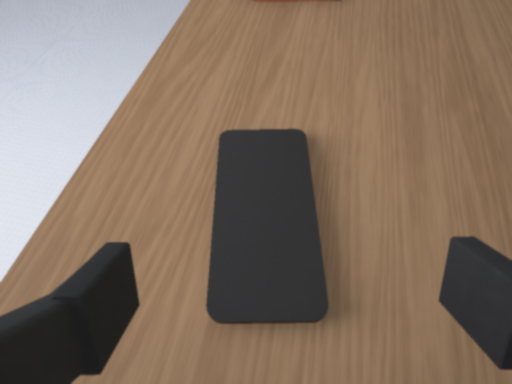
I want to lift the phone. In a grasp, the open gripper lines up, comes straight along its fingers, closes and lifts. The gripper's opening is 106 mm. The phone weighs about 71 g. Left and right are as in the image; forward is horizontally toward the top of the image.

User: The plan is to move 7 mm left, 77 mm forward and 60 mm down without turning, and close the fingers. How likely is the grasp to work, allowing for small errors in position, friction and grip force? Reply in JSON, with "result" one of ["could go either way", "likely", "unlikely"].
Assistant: {"result": "unlikely"}
